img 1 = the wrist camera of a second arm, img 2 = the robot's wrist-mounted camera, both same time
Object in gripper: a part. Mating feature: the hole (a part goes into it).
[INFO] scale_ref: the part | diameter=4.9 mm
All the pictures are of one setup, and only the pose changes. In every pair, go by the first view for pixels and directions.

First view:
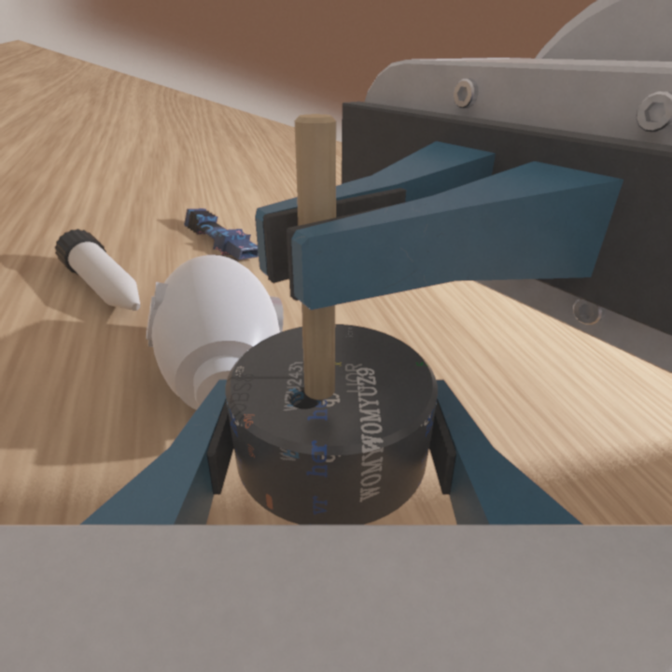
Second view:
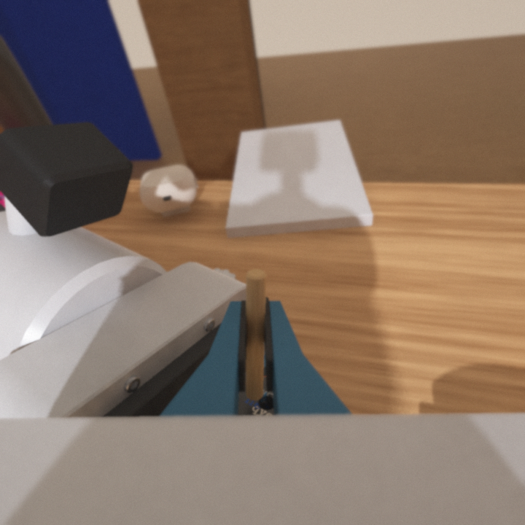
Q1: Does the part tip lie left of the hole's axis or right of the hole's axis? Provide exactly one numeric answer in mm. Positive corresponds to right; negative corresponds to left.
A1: 2.4
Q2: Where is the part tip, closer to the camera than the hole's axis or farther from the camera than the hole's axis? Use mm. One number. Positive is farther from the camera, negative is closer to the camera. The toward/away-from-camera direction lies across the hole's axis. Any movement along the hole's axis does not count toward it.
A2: -2.9
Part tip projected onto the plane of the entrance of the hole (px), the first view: (320, 408)
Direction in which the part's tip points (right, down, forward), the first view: [0.00, 0.85, 0.52]

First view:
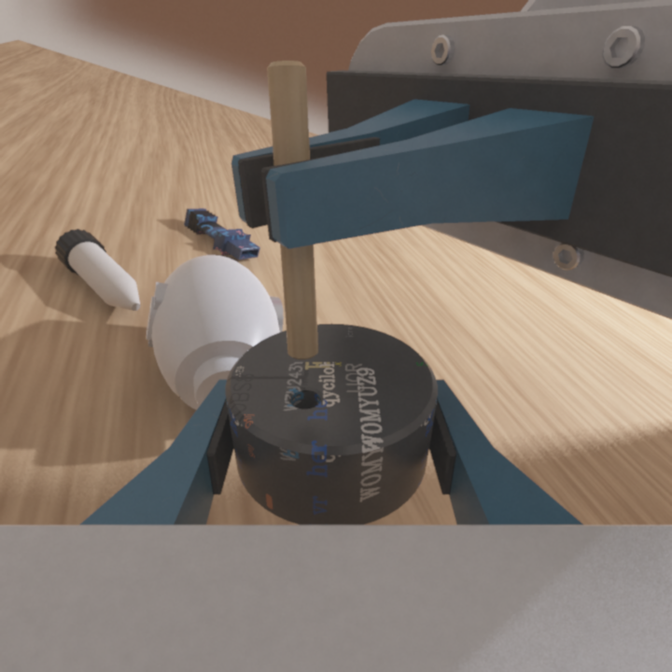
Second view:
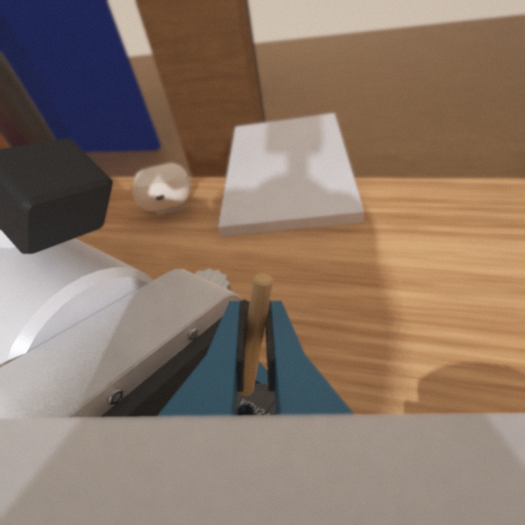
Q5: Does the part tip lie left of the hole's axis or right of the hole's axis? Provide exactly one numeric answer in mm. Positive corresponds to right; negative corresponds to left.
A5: -0.1
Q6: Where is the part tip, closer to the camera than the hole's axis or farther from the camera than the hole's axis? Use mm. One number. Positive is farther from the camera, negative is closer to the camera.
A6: 0.0
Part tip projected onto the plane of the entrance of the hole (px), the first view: (305, 397)
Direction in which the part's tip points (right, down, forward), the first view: [0.03, 0.92, 0.40]

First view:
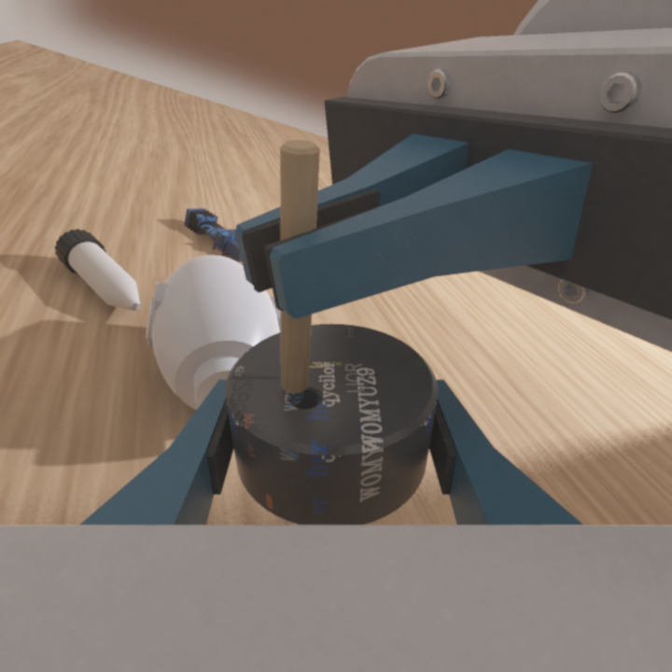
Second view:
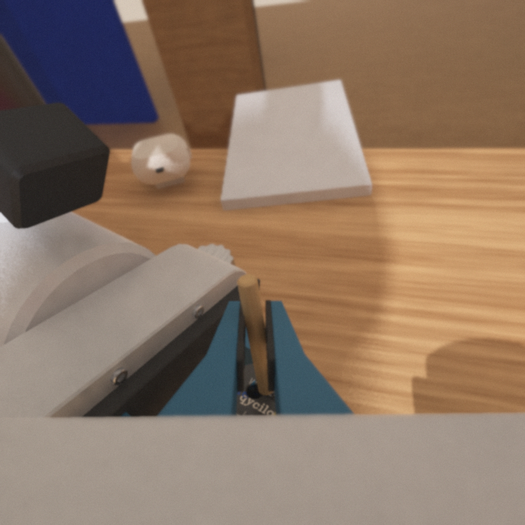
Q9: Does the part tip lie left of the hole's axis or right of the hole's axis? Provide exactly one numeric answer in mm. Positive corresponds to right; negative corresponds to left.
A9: -1.8
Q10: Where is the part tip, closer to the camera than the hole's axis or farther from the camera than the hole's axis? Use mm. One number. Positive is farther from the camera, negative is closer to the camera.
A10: 3.0
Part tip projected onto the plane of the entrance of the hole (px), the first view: (294, 387)
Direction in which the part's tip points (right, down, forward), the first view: [-0.07, 0.79, 0.61]

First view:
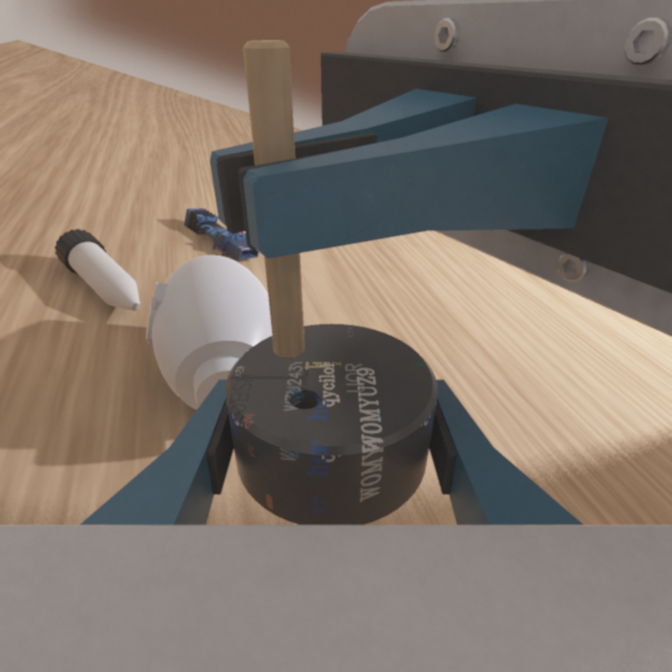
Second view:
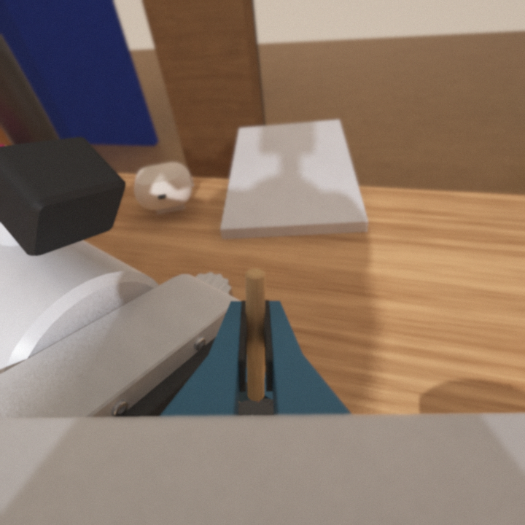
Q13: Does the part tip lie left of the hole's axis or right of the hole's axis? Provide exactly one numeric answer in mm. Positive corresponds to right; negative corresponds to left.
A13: -2.2
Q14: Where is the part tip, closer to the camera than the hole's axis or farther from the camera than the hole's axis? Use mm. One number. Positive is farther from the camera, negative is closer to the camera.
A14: -1.4
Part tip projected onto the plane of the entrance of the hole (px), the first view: (292, 403)
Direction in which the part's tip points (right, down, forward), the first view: [0.01, 0.82, 0.57]

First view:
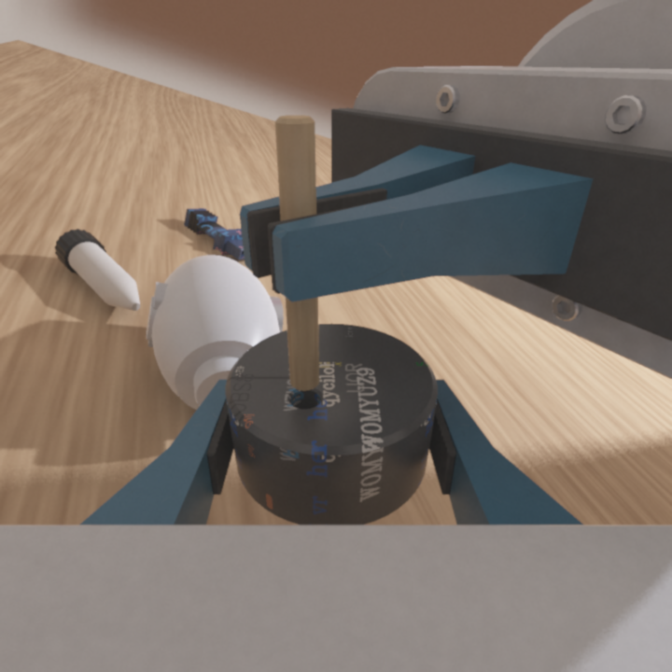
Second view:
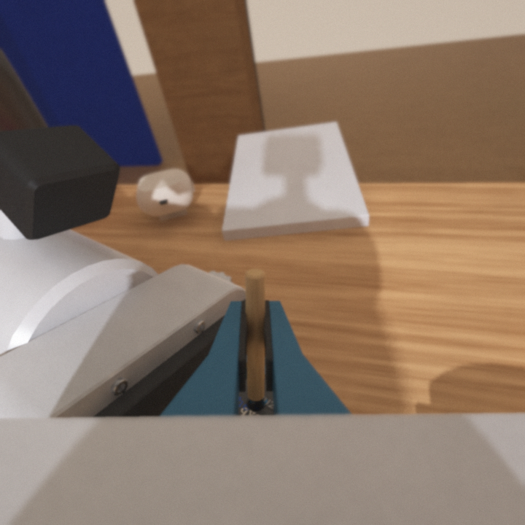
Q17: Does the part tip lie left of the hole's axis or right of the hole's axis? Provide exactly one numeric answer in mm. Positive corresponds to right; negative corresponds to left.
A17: 0.0
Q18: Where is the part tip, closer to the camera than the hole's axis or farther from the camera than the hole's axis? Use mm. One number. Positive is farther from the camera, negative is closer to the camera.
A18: 0.0
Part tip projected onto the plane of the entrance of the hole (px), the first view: (305, 397)
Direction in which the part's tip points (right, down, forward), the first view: [0.00, 0.85, 0.52]

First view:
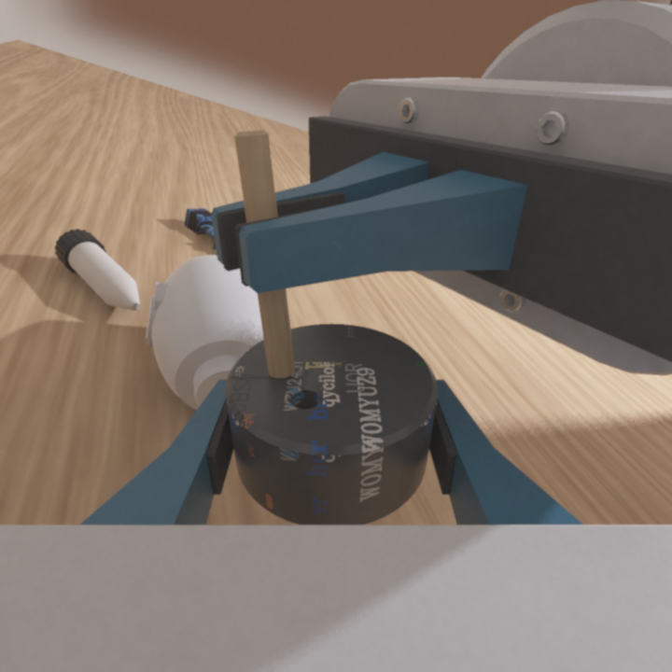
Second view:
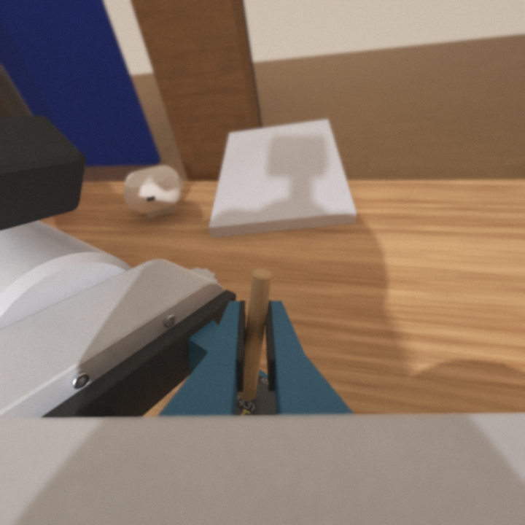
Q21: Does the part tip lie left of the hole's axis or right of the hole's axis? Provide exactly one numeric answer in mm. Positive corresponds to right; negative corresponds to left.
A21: -3.8
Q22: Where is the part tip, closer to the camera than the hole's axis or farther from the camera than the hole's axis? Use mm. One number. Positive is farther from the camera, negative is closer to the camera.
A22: 6.9
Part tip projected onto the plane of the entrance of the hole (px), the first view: (282, 374)
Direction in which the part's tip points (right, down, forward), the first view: [0.06, 0.89, 0.45]
